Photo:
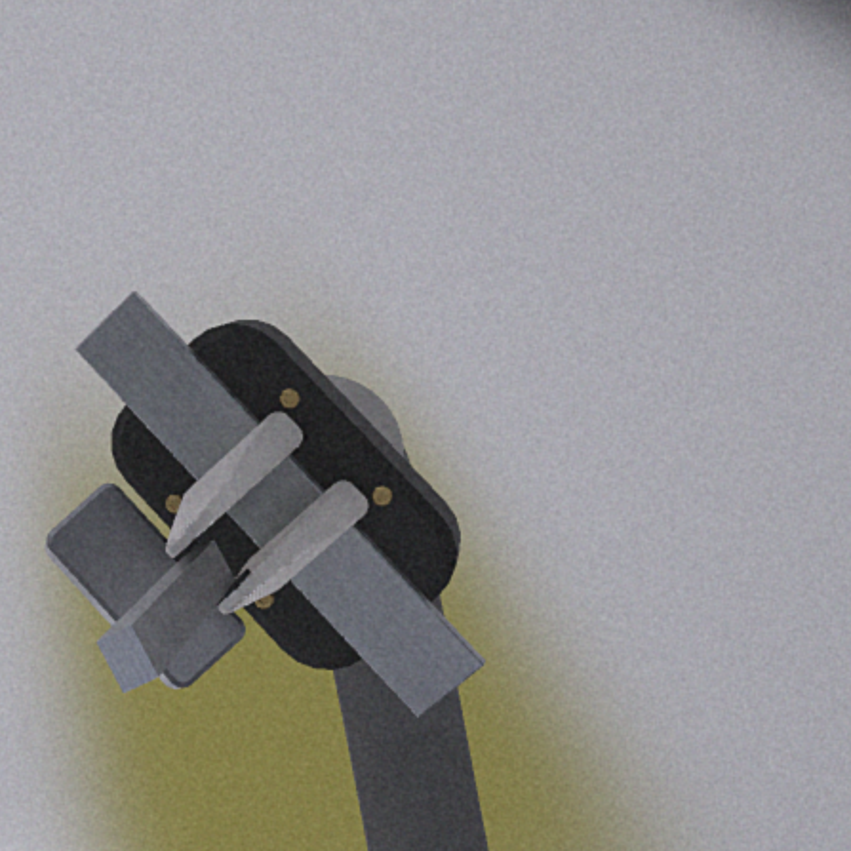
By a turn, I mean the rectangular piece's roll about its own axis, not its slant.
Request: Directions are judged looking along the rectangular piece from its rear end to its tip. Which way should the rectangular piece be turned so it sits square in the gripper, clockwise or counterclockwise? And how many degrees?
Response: clockwise, 15°

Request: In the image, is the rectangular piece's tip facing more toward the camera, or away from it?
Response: toward
